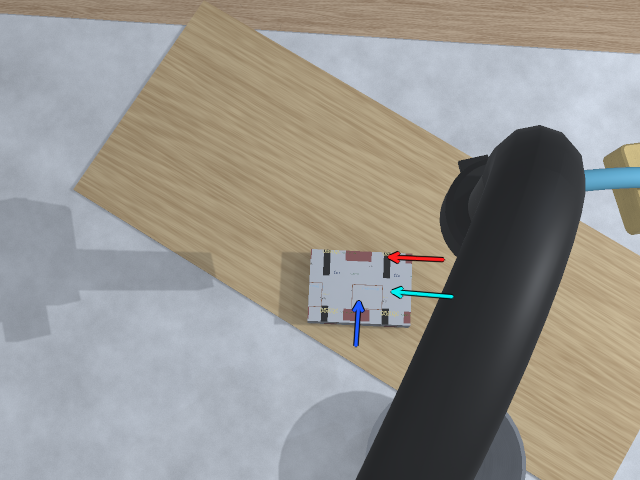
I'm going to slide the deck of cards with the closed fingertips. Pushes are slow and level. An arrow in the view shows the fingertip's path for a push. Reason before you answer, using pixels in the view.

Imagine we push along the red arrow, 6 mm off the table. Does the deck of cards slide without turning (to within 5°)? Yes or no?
Center of mass: [359, 288]
Path: [442, 259] to [390, 257]
Looking along the push, its line passes 33 mm right of the center of mass.
Pushing on the right turns it counterclockwise.
Answer: No
